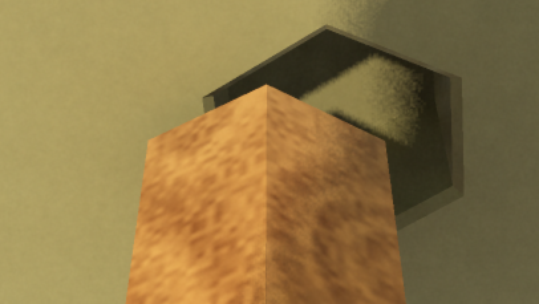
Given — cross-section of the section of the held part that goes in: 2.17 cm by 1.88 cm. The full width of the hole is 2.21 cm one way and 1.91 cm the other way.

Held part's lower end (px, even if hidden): [266, 185]
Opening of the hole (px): [336, 147]
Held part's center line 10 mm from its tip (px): [266, 272]
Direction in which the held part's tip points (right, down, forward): [0.00, -0.48, 0.88]
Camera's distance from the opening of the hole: 10.4 cm
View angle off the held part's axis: 39.8 degrees
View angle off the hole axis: 37.7 degrees
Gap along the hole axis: 0.001 m
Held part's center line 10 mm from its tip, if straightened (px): [267, 271]
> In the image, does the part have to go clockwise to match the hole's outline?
No.
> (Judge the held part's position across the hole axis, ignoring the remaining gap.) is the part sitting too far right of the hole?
no
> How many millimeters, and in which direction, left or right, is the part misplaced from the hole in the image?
6 mm, left
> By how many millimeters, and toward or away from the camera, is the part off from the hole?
3 mm away from the camera.
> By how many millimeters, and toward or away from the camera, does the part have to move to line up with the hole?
3 mm toward the camera.
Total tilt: 0.7 degrees
